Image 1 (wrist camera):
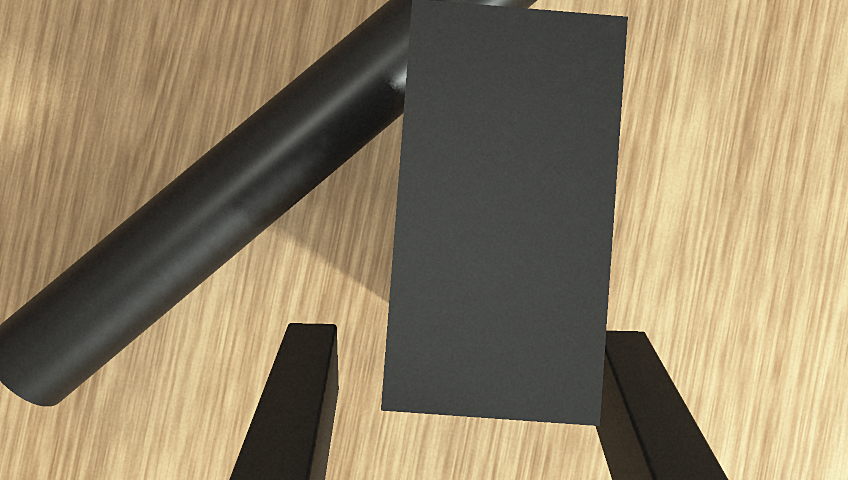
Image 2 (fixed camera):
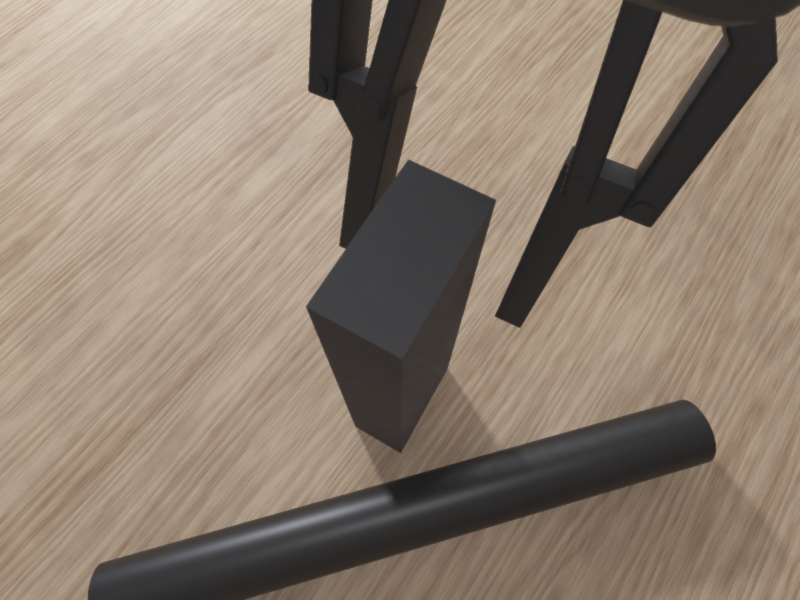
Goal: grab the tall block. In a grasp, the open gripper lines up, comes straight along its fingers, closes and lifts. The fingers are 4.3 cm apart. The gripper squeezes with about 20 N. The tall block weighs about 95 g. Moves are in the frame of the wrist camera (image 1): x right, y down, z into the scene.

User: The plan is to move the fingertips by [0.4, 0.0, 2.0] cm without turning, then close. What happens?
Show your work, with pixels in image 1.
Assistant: Open fingertips: [369, 340] and [587, 345]
Their height above the table: 5.3 cm
Way in: clear.
The fingers overlap it by 1.0 cm from their tips.
Width at the pads: 2.1 cm
Once gripped, the pads press on it head-on.
Weight: about 95 g
Center of mass: [459, 232]
The pads can hold that.
Answer: It's held firmly, and lifts cleanly.

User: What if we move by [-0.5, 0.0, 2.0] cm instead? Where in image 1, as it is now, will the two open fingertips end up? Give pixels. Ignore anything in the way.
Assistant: [325, 341] and [542, 346]

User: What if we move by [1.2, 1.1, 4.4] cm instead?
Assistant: [412, 374] and [597, 378]

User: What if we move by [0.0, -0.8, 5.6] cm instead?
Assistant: [365, 289] and [537, 293]

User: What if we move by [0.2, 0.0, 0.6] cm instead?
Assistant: [352, 353] and [593, 358]

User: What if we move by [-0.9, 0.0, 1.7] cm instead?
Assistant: [303, 343] and [525, 348]

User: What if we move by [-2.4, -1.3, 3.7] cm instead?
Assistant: [250, 272] and [444, 277]
